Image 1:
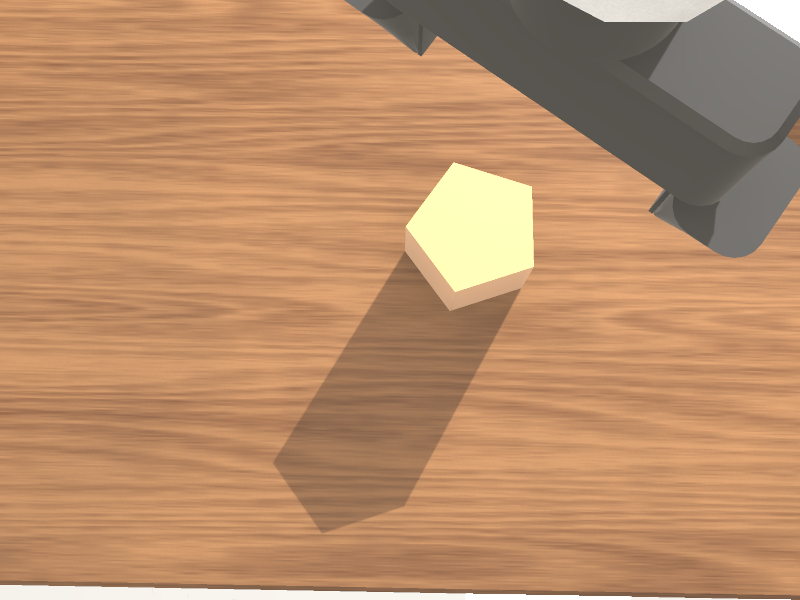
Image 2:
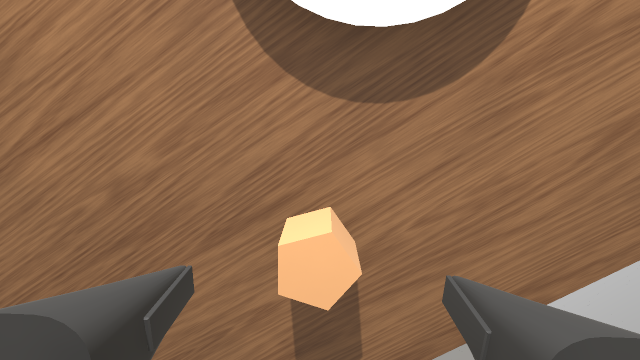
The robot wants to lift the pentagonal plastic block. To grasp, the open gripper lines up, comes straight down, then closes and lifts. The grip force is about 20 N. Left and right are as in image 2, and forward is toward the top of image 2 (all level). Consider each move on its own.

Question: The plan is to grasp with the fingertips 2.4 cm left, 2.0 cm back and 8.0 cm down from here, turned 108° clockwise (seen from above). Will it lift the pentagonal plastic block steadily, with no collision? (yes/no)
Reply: yes

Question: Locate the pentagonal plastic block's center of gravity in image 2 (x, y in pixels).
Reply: (316, 254)

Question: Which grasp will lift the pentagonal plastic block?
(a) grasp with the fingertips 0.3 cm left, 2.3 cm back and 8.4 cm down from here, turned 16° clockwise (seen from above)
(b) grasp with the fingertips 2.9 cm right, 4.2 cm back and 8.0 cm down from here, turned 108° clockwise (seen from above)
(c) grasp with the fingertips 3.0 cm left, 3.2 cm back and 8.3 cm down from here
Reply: (a)

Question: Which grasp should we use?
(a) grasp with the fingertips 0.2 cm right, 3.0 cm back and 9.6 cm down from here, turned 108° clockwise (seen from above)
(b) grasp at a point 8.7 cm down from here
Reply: (a)

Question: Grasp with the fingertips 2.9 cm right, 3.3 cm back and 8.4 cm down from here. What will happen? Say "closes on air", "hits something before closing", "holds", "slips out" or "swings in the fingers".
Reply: hits something before closing

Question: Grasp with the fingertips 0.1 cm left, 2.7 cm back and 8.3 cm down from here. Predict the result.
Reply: It's held firmly, and lifts cleanly.

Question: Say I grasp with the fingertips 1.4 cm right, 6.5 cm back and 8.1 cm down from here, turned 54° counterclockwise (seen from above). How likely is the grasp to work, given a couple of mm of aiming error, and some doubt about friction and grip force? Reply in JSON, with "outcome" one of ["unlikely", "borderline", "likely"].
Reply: {"outcome": "unlikely"}

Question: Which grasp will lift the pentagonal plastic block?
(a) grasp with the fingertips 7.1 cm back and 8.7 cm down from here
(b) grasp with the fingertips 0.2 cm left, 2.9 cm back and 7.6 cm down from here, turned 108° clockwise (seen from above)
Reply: (b)
